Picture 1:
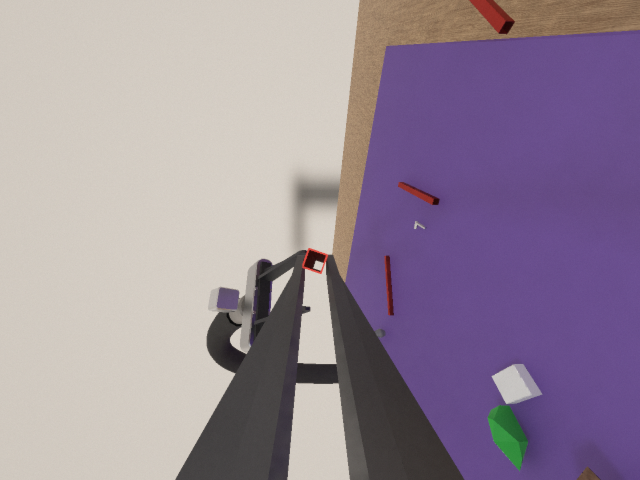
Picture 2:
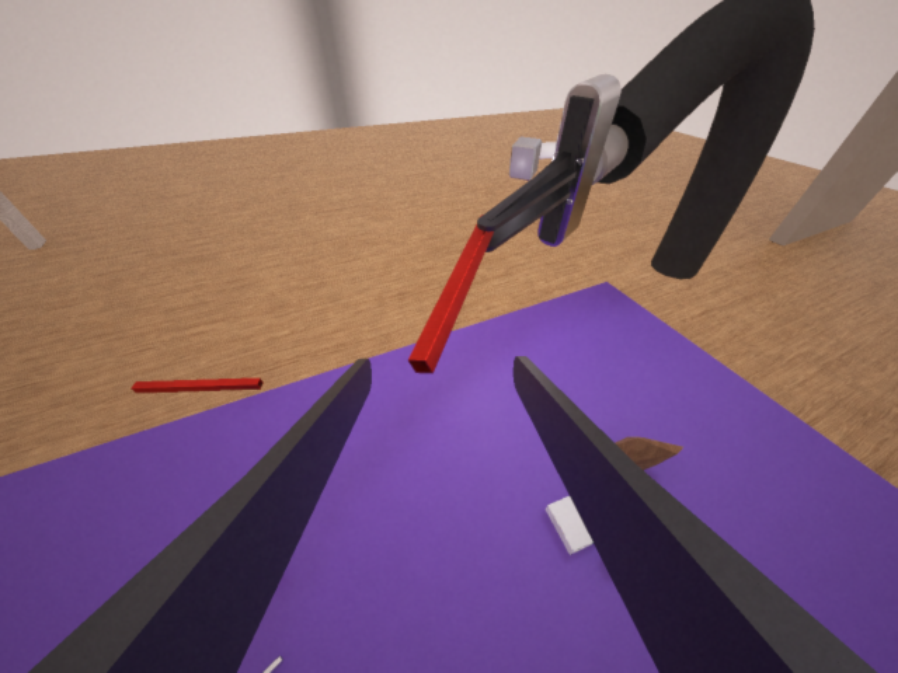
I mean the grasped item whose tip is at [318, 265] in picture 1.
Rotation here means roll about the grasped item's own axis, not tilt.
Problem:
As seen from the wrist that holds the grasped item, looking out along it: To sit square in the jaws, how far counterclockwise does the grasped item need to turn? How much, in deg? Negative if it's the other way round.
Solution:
20
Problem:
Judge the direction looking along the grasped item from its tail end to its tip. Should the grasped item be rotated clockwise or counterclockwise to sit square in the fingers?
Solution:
counterclockwise
